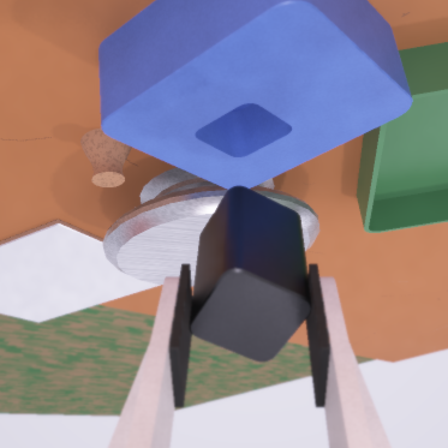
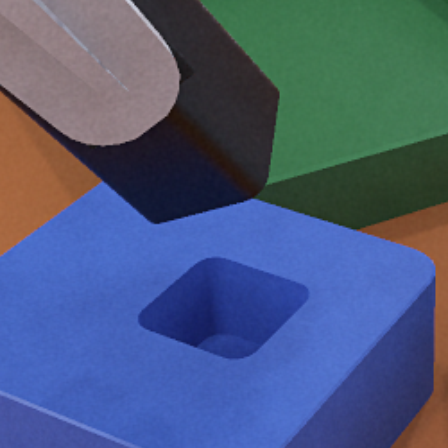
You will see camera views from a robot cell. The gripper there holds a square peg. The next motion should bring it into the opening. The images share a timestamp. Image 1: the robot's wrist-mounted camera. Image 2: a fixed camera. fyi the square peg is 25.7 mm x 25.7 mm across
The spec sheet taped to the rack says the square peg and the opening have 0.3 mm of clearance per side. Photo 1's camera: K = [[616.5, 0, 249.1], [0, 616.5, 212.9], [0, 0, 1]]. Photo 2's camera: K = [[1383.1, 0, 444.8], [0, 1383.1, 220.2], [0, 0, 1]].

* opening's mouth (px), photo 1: [244, 132]
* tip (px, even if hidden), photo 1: [249, 228]
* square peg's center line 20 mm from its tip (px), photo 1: [249, 267]
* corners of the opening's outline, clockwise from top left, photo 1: [189, 134], [250, 99], [297, 129], [238, 160]
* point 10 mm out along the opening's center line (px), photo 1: [247, 157]
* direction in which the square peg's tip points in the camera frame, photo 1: [0.00, -0.53, 0.84]
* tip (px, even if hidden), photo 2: [213, 154]
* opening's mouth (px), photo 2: [224, 305]
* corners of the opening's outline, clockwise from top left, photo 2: [127, 322], [208, 252], [318, 289], [243, 364]
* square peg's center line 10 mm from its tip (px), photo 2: [181, 122]
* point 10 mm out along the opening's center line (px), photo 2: [221, 263]
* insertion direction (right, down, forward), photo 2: [-0.02, 0.83, 0.56]
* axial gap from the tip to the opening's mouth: 35.6 mm
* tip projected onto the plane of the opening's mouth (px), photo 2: [228, 313]
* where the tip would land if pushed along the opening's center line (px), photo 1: [236, 132]
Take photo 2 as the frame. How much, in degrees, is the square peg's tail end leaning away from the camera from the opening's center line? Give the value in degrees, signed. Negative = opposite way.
-16
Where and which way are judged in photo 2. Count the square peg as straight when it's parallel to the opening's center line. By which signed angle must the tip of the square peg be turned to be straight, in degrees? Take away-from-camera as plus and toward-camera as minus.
-16°
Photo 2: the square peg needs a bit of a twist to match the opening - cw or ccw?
cw
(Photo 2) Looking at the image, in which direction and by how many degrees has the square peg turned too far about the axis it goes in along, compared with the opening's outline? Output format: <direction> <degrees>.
counterclockwise 20
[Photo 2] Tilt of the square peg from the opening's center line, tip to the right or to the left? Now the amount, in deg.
30 deg right
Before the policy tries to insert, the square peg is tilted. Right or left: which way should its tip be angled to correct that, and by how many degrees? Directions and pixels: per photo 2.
Left, 30 degrees
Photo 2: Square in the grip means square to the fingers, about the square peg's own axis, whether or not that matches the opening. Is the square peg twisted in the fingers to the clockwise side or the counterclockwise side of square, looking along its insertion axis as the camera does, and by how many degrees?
the clockwise side, 29 degrees
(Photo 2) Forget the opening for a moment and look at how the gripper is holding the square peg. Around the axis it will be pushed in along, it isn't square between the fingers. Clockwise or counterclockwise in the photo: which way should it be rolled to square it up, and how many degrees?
counterclockwise, 29 degrees
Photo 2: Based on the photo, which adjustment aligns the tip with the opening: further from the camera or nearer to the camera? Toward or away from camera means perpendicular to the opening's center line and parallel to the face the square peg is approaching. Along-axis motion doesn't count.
further
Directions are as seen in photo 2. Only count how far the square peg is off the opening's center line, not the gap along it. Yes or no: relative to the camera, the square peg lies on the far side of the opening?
No
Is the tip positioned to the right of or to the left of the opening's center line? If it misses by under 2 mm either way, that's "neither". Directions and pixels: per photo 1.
left
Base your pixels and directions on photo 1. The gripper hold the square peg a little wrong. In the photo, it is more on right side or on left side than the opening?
Left side
